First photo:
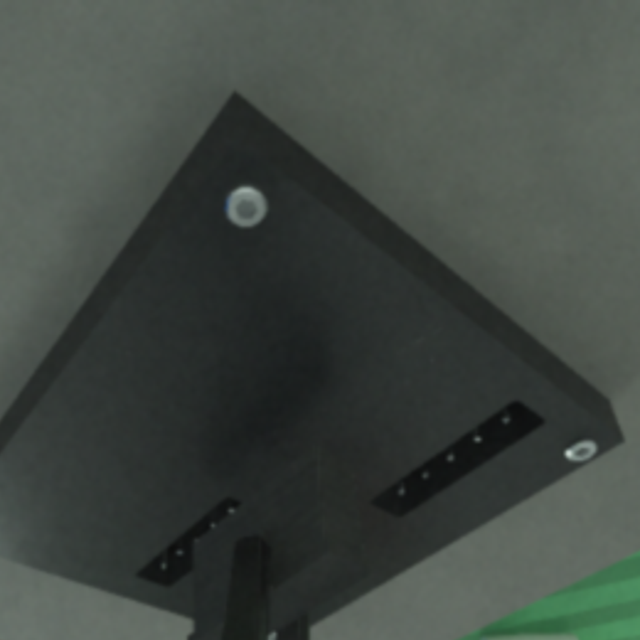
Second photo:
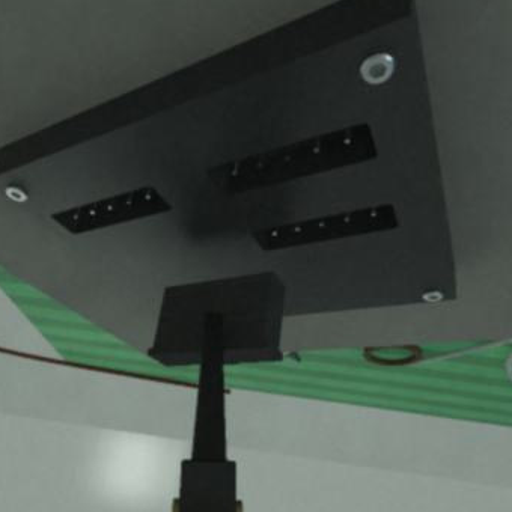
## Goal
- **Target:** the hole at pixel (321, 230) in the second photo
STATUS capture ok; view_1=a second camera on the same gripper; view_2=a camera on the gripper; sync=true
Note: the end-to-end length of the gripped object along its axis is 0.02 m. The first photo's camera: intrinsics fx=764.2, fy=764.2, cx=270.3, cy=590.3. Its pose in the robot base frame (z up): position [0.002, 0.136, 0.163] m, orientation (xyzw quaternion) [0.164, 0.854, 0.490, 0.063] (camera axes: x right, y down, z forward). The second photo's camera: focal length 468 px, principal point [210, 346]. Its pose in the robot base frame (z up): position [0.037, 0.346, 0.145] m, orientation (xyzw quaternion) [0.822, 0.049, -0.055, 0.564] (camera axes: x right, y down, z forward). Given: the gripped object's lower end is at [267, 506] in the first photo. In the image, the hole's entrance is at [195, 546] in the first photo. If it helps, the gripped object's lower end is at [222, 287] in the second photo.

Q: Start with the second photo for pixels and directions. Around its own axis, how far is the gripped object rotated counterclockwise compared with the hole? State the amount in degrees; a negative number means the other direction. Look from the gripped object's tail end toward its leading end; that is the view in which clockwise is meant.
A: -0.3
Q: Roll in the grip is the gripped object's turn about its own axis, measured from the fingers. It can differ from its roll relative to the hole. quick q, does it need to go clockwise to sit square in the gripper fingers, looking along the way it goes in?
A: yes
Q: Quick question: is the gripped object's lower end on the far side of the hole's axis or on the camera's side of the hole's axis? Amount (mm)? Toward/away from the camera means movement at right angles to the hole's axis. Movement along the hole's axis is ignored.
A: far side, 16.3 mm
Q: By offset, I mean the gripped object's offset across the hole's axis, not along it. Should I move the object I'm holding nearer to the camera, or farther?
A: I should move it nearer.
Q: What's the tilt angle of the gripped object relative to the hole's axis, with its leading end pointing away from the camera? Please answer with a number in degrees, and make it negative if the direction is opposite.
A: 0.0
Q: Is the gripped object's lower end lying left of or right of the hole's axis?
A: left
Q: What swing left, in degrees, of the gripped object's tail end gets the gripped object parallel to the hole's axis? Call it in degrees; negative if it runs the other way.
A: 0.0
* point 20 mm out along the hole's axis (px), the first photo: [196, 633]
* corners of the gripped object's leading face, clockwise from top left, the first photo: [191, 543], [315, 442], [354, 464], [228, 558]
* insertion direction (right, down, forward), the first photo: [-0.05, -0.86, 0.51]
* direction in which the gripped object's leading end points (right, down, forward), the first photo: [-0.05, -0.86, 0.51]
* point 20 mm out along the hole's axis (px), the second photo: [315, 304]
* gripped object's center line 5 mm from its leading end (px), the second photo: [220, 303]
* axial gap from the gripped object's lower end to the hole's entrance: 9.1 mm
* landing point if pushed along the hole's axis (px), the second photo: [227, 257]
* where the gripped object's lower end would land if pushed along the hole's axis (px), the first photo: [264, 464]
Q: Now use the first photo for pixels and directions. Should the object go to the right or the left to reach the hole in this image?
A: The left
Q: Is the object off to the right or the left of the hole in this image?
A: The right
